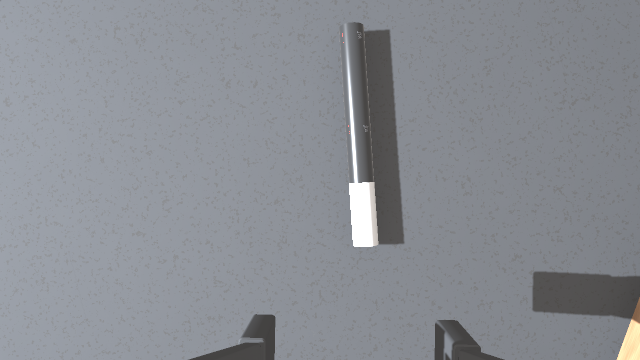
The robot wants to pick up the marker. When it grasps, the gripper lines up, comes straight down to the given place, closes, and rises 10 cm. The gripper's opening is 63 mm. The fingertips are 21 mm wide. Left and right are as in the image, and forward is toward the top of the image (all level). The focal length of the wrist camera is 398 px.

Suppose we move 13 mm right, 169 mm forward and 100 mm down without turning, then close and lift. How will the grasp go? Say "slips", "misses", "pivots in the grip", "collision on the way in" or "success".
success

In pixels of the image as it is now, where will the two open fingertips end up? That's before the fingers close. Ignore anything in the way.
(316, 20) and (414, 20)
